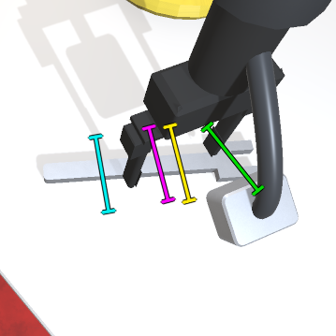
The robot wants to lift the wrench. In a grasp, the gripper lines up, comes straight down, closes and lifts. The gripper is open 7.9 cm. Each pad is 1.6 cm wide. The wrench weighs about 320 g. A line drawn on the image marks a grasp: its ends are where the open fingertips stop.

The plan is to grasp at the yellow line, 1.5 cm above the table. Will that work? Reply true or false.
false
